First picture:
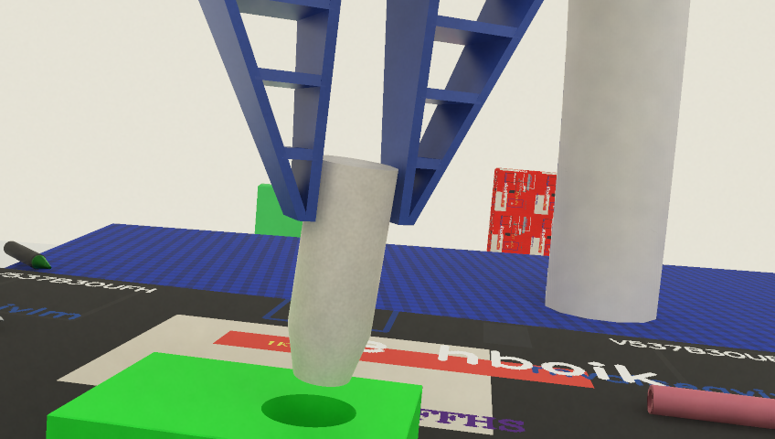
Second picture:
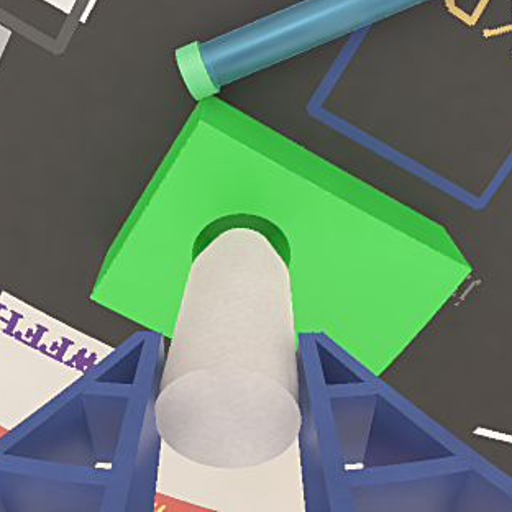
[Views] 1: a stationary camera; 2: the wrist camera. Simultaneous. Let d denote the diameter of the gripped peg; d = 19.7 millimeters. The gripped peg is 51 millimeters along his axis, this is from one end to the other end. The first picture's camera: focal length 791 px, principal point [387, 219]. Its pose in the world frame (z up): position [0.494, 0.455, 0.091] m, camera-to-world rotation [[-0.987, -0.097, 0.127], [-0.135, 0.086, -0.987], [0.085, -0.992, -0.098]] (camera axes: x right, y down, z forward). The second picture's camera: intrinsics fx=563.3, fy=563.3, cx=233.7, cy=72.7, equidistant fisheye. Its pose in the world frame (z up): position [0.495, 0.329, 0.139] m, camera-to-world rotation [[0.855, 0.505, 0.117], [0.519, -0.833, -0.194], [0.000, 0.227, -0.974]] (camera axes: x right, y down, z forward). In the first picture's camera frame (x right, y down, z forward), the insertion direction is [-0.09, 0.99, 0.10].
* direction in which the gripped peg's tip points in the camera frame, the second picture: [0.05, -0.14, 0.99]
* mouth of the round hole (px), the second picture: [241, 256]

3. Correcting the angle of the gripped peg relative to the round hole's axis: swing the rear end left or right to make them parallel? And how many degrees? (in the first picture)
4° left

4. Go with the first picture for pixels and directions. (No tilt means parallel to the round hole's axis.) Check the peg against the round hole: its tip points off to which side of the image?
Left
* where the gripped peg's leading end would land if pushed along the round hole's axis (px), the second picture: [240, 232]
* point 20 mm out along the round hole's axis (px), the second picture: [242, 307]
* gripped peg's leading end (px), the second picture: [241, 256]

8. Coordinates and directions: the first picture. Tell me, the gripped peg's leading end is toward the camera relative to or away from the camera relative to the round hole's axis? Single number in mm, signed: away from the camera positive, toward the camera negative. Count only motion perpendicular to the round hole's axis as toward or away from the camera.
-6.3

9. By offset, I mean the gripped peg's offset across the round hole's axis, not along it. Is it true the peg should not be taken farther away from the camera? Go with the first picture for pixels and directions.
No
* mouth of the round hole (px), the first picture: [309, 409]
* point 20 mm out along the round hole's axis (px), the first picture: [315, 330]
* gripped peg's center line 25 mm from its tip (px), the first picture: [337, 273]
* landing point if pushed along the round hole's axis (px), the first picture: [318, 419]
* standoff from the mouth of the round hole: 10.8 mm
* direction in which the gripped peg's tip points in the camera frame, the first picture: [-0.16, 0.97, 0.16]

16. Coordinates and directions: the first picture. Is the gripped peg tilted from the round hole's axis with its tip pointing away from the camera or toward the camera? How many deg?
4° away

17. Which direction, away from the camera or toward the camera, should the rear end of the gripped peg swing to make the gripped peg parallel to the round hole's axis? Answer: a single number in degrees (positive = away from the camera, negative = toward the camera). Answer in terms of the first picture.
+4

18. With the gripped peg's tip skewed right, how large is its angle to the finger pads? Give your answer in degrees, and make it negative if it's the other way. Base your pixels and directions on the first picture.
-3
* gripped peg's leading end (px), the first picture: [321, 375]
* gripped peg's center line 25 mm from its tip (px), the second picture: [235, 320]

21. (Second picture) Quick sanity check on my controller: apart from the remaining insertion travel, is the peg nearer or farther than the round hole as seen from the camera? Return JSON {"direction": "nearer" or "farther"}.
{"direction": "nearer"}

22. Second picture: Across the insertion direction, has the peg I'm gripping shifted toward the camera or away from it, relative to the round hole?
It has shifted toward the camera.
